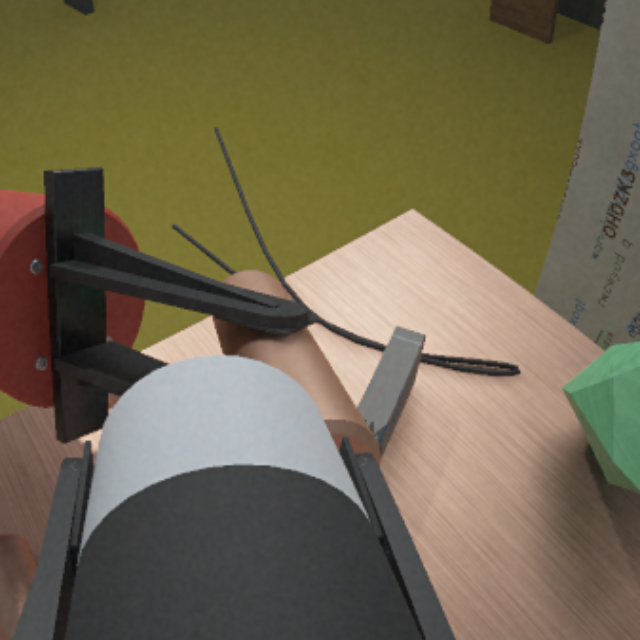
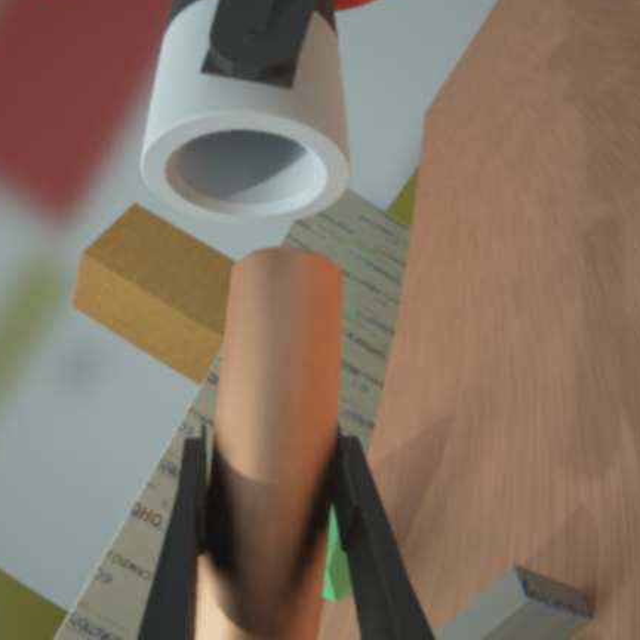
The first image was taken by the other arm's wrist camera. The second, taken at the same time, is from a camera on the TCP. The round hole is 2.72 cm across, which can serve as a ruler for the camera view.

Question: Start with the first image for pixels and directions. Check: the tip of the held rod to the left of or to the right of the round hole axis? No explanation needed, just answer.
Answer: right

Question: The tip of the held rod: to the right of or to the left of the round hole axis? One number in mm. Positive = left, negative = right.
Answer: -19

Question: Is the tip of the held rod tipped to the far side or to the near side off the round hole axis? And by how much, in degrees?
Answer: 4 deg to the far side

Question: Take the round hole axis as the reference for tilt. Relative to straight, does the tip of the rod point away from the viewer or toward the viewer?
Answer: away

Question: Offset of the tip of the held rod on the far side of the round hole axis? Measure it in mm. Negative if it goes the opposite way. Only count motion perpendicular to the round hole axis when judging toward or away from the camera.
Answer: 17
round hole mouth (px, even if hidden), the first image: (213, 458)
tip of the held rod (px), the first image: (324, 477)
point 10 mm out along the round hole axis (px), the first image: (209, 430)
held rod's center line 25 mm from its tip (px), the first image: (296, 413)
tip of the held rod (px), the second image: (288, 267)
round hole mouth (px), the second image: (245, 178)
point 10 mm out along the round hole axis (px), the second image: (243, 225)
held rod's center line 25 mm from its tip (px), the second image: (280, 375)
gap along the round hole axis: 9 mm
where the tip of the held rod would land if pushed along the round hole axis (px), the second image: (288, 233)
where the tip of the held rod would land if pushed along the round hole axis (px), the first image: (334, 502)

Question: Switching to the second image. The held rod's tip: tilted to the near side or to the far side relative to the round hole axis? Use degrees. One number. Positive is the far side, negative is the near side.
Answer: 3

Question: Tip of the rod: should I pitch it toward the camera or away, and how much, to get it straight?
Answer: Toward, 3°
